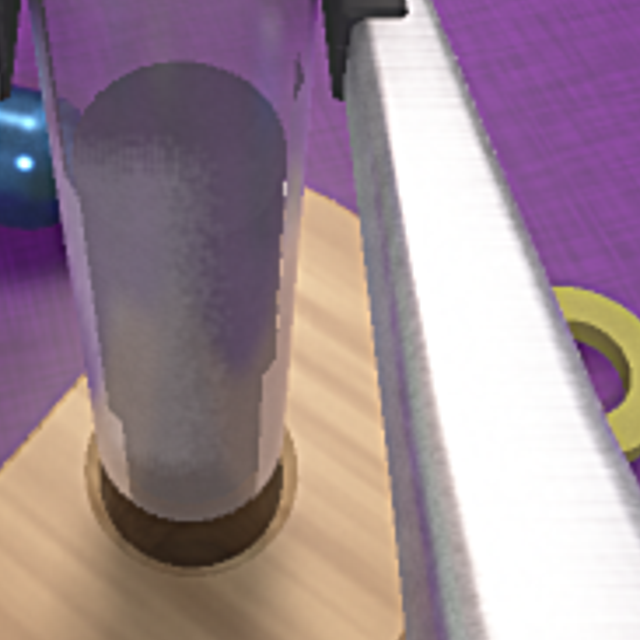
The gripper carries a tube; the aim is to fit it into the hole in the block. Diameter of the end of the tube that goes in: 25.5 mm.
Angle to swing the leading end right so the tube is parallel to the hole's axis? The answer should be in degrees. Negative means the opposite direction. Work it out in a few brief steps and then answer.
Leading end at [189, 427]
50 mm back along its center line: [182, 238]
If it were straight, that would be at [193, 209]
The difference has a component of 10.5 px left
At about 9.03 px/mm, that's 10.5 / 9.03 = 1.2 mm
Its back end leans asin(1.2 / 50) = 1° that way, so its leading end points right
Answer: -1
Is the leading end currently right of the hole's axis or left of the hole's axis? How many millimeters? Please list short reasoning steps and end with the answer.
Leading end at [189, 427], hole at [191, 466]
Gap along the axis ≈ 13.6 mm
Pushed straight in, it lands at [189, 473]
Its miss has a component of 2.1 px left
Scale that way ≈ 7.02 px/mm
Offset = 2.1 / 7.02 = 0.3 mm
Answer: 0.3 mm left
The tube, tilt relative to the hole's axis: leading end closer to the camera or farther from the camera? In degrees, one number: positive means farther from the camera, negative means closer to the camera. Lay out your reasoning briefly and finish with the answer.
Leading end at [189, 427]
50 mm back along its center line: [182, 238]
If it were straight, that would be at [193, 209]
The difference has a component of 28.2 px closer to the camera
At about 7.65 px/mm, that's 28.2 / 7.65 = 3.7 mm
Its back end leans asin(3.7 / 50) = 4° that way, so its leading end points farther from the camera
Answer: +4
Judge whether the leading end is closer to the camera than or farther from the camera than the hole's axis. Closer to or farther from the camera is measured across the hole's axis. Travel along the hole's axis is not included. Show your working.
Leading end at [189, 427], hole at [191, 466]
Gap along the axis ≈ 13.6 mm
Pushed straight in, it lands at [189, 473]
Its miss has a component of 6.9 px closer to the camera
Scale that way ≈ 6.87 px/mm
Offset = 6.9 / 6.87 = 1.0 mm
Answer: closer
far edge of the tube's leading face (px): [191, 347]
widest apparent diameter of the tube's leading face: 169 px
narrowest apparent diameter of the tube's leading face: 166 px
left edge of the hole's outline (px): [98, 463]
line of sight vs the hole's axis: 26°
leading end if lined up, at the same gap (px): [192, 420]
